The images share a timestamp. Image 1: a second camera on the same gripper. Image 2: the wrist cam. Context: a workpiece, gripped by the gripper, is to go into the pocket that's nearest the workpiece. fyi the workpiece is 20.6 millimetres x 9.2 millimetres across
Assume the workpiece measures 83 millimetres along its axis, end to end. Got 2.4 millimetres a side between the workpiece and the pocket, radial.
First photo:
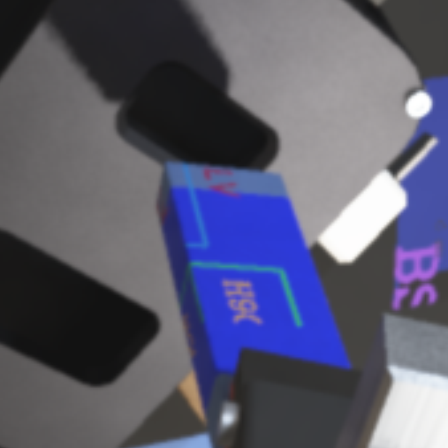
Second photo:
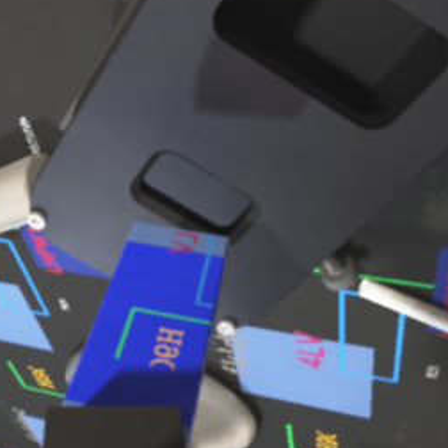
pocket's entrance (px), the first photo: [199, 134]
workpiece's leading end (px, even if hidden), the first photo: [218, 188]
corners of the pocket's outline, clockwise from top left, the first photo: [167, 65], [276, 143], [228, 197], [119, 125]
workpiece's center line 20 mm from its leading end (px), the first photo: [239, 261]
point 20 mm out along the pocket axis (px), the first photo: [216, 194]
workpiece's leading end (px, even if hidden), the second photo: [180, 244]
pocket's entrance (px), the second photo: [194, 201]
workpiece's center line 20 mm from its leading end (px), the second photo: [162, 304]
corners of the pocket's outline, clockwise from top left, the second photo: [163, 153], [257, 209], [223, 246], [133, 193]
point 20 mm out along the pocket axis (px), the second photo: [182, 255]
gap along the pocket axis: 17 mm
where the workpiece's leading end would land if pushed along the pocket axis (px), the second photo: [190, 199]
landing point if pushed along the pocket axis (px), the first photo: [204, 137]
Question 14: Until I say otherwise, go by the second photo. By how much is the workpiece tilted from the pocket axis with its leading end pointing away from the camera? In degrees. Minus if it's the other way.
2.5
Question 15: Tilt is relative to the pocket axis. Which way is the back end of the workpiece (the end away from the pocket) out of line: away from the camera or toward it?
Toward it
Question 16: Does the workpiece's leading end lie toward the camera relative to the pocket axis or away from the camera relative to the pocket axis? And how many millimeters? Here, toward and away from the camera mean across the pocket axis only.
0 mm
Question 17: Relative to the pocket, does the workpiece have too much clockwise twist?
No.
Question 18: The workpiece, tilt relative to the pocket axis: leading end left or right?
right
